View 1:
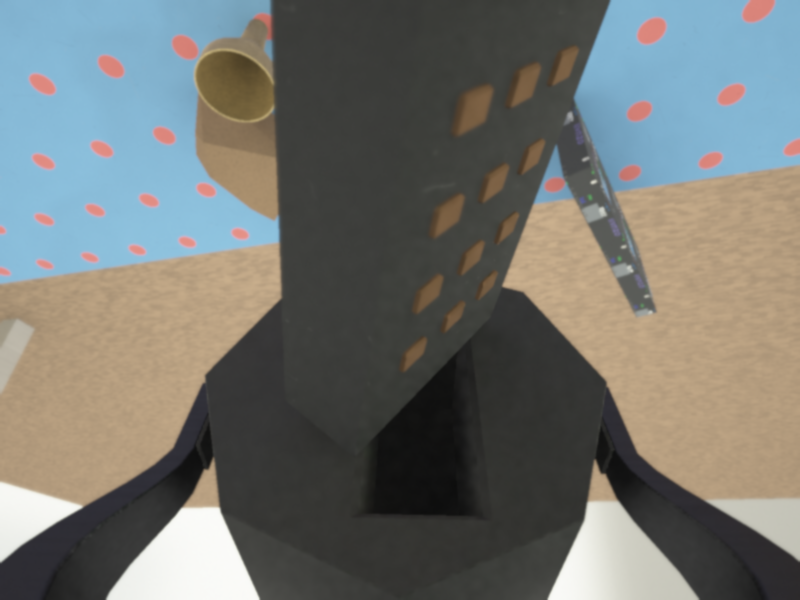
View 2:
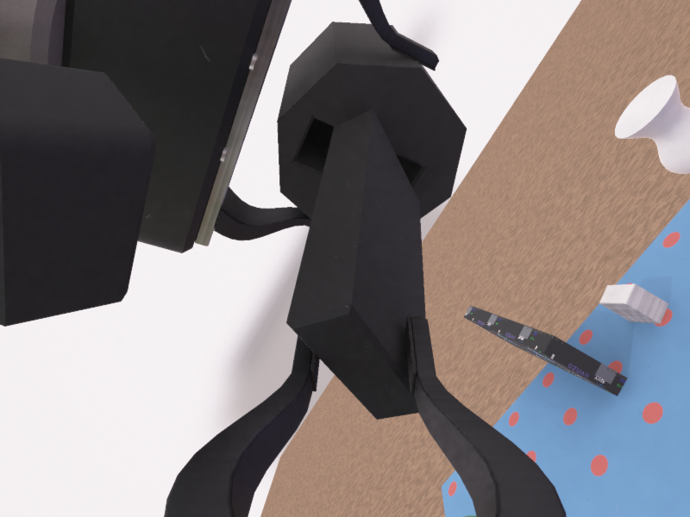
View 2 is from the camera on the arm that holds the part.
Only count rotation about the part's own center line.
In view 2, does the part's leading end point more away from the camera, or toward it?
Away
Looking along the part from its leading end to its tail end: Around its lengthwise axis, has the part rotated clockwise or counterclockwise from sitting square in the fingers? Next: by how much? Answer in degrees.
Clockwise, 27°
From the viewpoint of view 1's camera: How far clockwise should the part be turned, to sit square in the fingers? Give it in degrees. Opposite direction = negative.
27
